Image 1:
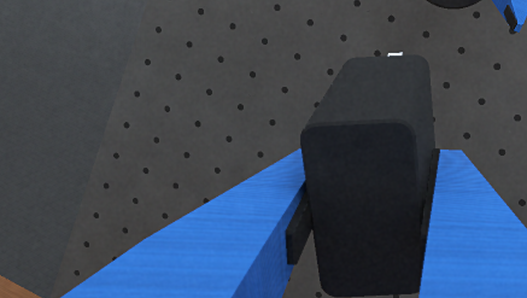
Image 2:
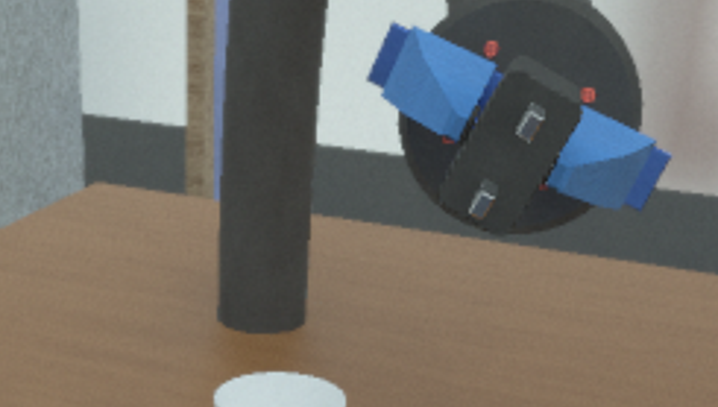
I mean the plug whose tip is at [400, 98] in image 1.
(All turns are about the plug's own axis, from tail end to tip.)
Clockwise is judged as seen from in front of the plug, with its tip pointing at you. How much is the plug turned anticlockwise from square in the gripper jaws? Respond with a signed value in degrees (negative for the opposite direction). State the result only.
-5

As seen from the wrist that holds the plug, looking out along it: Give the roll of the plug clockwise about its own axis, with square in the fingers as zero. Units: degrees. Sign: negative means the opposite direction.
-5
